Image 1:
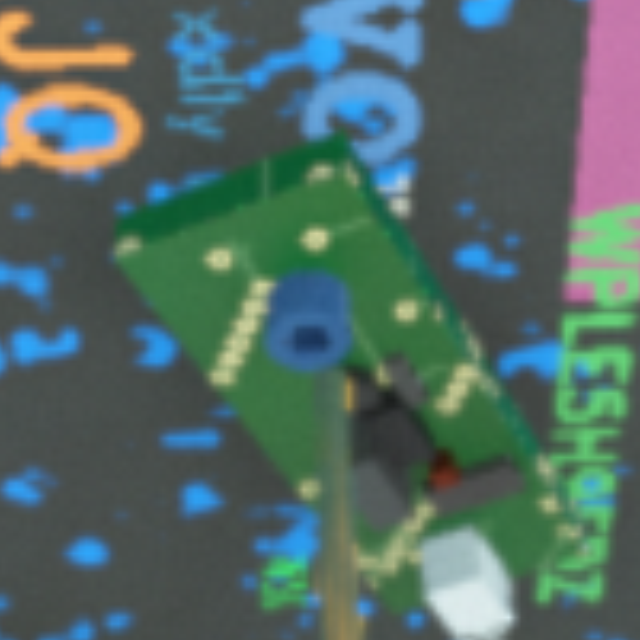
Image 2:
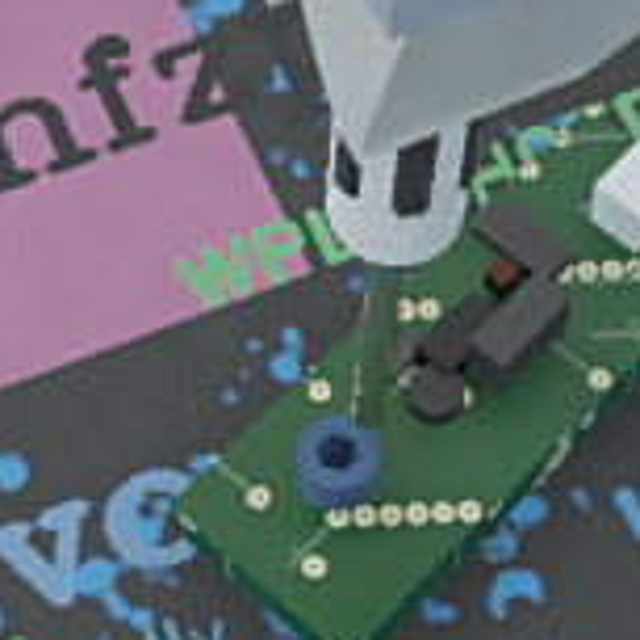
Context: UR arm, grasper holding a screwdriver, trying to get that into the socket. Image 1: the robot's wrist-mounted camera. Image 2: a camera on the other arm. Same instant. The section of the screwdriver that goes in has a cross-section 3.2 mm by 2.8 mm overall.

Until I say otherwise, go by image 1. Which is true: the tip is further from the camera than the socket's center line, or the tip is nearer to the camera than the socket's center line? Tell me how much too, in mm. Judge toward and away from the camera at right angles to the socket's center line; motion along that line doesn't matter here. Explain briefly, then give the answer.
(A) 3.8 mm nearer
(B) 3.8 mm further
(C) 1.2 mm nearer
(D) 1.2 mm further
Image 1: tip at (330, 375), socket at (308, 341)
Image 2: tip at (368, 417), socket at (338, 451)
Let g be the gap along the axis, d the offset away from image 1's camera, and s the offset to the right in image 1
s ≈ 1.7 mm
In image 1 it looks 3.1 mm out along the axis: 0.74 g + 0.67 d - 0.01 s = 3.1
In image 2 it looks 2.9 mm across the axis (right is positive): 0.93 d - 0.38 s = 2.9
Solving: g = 0.8 mm, d = 3.8 mm
So: B

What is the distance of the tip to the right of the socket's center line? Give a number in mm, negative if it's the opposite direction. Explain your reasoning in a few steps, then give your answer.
Tip at (330, 375), socket at (308, 341)
Gap along the axis ≈ 0.7 mm
Pushed straight in, it lands at (330, 370)
Its miss has a component of 20.0 px to the right
Scale that way ≈ 11.43 px/mm
Offset = 20.0 / 11.43 = 1.7 mm
So: 1.7

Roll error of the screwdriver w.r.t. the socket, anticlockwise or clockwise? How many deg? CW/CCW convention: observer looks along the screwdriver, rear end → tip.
Unclear from this view: somewhere between 25° clockwise and 6° anticlockwise. A closer look or another angle would help.

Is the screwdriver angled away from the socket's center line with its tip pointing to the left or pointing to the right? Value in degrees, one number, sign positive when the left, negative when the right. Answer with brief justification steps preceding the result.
Tip at (330, 375)
20 mm back along its center line: (338, 582)
If it were straight, that would be at (341, 572)
The difference has a component of 3.7 px to the left
At about 12.77 px/mm, that's 3.7 / 12.77 = 0.3 mm
Its rear end leans asin(0.3 / 20) = 1° that way, so its tip points to the right
So: -1

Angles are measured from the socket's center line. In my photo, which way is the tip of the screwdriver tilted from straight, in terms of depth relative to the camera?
Toward the camera
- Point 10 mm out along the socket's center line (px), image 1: (312, 433)
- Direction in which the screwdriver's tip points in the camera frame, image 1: [-0.02, -0.64, 0.77]
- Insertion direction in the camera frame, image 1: [-0.04, -0.59, 0.81]
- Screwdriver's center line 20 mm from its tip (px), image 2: (383, 299)
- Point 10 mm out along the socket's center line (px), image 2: (336, 397)
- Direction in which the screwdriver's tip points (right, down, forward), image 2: [-0.08, 0.48, 0.87]
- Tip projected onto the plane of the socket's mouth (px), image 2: (368, 420)

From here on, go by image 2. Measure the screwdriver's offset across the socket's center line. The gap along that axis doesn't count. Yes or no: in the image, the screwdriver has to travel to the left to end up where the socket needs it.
Yes

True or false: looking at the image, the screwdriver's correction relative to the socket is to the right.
False
